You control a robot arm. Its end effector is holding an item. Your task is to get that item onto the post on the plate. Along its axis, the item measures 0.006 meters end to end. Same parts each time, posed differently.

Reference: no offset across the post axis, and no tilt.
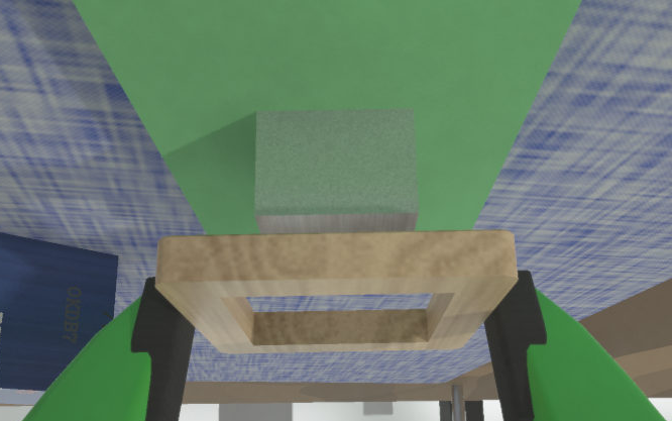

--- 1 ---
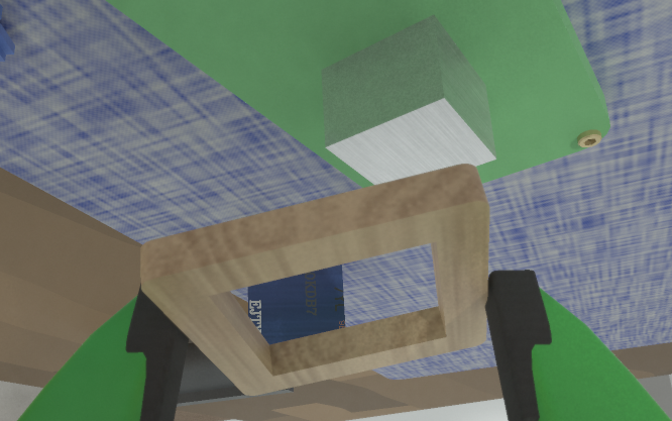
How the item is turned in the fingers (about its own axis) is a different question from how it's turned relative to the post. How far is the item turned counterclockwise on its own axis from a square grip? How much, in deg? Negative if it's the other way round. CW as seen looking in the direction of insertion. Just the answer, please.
+10

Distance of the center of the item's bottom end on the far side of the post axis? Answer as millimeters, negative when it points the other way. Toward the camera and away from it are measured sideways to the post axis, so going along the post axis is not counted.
-10.5

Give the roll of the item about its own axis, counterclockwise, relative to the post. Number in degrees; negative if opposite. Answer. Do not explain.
-24

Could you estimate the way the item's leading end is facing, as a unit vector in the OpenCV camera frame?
[-0.16, -0.87, 0.47]

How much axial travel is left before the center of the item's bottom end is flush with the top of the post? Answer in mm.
29.2 mm

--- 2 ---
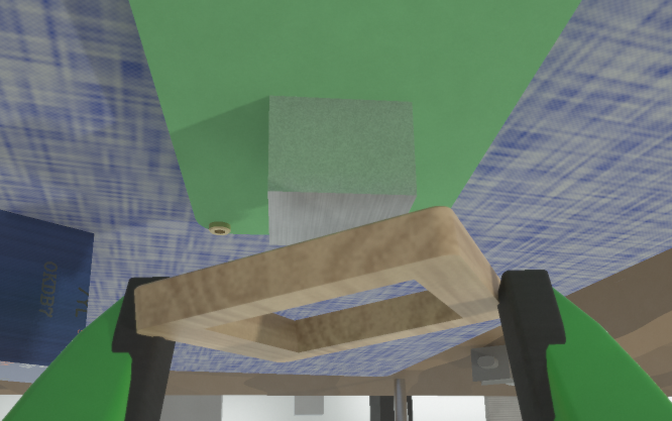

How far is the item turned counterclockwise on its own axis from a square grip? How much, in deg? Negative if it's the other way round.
+21

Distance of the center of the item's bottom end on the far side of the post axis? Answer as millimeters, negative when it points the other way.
-7.8

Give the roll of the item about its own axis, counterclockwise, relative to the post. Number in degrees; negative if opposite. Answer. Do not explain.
+28

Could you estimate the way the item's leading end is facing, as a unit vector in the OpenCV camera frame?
[-0.14, -0.96, 0.24]

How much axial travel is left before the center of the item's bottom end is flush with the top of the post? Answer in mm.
14.1 mm

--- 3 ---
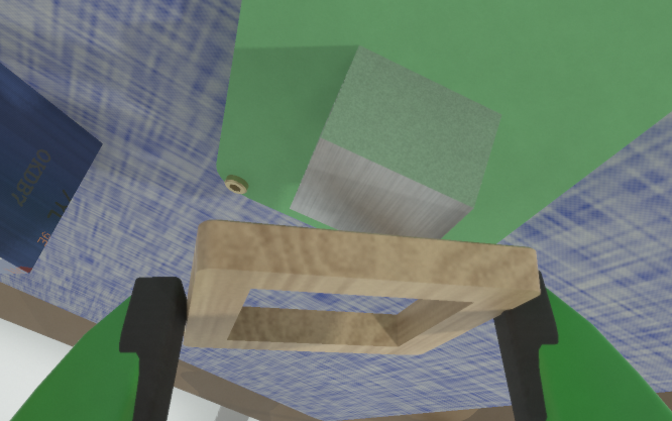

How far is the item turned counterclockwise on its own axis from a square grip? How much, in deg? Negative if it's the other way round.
-16

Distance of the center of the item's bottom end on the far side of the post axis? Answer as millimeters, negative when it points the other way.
+6.3

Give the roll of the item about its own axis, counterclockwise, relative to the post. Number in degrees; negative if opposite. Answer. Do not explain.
-1

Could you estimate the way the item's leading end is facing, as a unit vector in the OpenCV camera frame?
[-0.02, -0.96, 0.27]

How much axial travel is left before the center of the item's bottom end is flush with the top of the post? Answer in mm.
11.9 mm

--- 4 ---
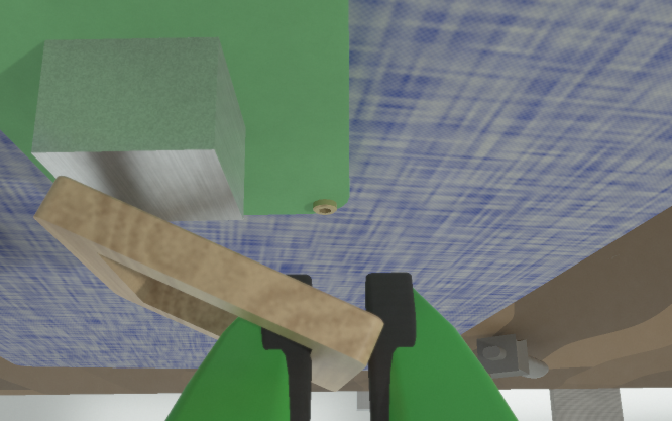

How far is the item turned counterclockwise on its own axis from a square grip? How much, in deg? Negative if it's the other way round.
-7

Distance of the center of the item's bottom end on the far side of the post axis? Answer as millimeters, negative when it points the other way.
+7.9

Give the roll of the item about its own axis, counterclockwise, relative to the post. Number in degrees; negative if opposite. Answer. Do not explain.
-7

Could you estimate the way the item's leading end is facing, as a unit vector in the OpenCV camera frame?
[0.40, -0.89, 0.24]

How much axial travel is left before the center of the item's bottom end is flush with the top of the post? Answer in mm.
12.1 mm

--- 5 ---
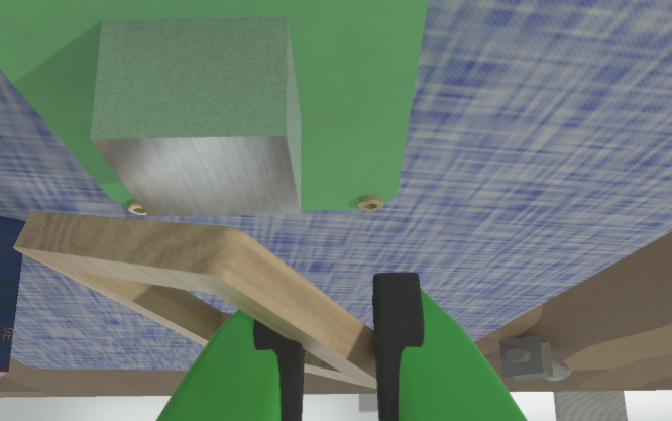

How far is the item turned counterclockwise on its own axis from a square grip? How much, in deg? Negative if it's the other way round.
+31

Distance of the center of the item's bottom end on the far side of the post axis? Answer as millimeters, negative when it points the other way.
+16.3

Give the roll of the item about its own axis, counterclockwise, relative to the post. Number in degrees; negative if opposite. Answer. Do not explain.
+31

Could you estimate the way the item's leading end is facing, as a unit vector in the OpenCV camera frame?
[0.32, -0.91, 0.26]

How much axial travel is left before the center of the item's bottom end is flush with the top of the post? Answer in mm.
10.6 mm

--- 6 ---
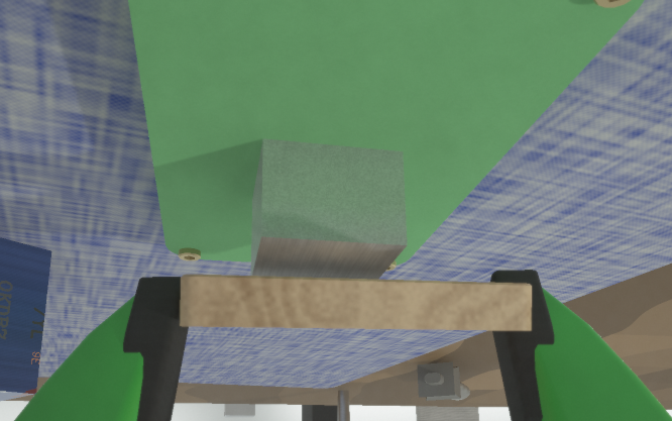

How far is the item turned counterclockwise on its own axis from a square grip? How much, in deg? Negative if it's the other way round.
-11

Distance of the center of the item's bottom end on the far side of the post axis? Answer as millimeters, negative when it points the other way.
-10.5

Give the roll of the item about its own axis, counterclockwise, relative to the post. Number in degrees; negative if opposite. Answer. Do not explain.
+1

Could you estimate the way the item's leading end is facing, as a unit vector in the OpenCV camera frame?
[0.02, -1.00, 0.02]

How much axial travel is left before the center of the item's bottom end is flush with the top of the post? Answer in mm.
7.2 mm

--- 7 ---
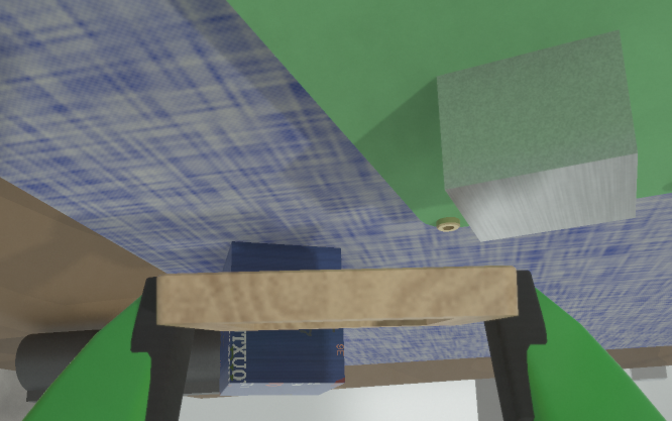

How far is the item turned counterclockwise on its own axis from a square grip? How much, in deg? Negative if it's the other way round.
0

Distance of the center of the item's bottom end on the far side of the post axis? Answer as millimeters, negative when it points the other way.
+7.9

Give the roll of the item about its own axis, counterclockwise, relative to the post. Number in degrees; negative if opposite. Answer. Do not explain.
-23

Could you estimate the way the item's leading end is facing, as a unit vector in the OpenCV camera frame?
[-0.03, -1.00, 0.06]

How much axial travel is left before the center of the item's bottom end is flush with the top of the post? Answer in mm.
7.7 mm
